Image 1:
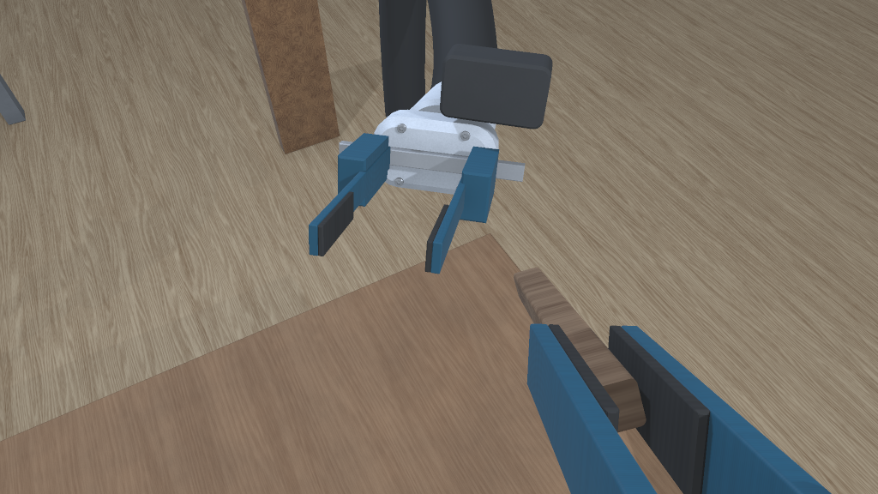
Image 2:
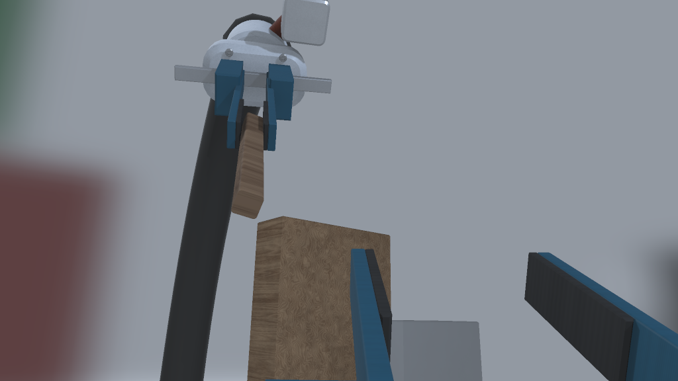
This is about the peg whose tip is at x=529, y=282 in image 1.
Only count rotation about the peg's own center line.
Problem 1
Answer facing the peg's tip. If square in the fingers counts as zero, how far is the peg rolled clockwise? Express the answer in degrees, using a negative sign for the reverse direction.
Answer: 17

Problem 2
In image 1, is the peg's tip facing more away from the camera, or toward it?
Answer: Away

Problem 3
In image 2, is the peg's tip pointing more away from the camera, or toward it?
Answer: Toward

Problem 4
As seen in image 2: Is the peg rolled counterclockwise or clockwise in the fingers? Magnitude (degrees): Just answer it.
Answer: Clockwise, 17°

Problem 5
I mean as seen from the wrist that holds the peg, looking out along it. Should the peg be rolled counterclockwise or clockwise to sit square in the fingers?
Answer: Clockwise

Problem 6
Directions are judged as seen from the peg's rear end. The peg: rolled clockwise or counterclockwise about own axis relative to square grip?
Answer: Counterclockwise
